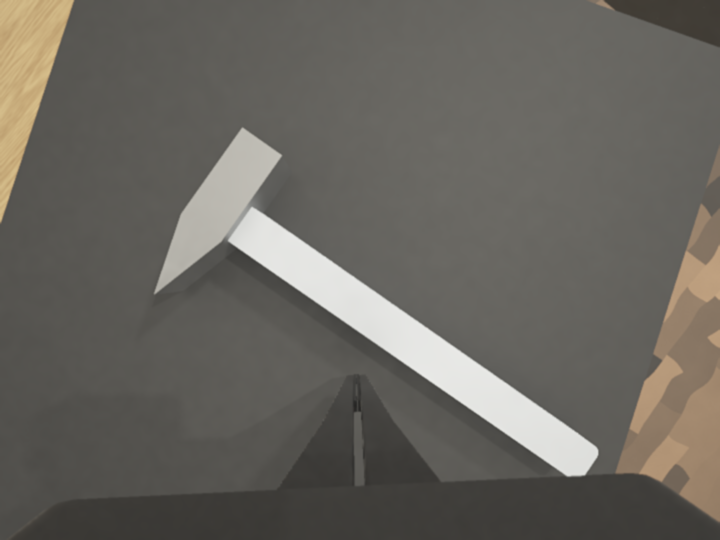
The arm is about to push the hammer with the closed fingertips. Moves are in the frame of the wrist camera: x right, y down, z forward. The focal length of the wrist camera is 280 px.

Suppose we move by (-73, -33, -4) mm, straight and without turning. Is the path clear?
Yes.

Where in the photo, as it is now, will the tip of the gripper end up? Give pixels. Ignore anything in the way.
(231, 325)

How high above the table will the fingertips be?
17 mm

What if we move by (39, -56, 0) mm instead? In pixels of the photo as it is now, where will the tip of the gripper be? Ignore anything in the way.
(422, 285)

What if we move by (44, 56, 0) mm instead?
(430, 472)

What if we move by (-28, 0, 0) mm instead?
(309, 379)

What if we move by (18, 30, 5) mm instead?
(385, 424)
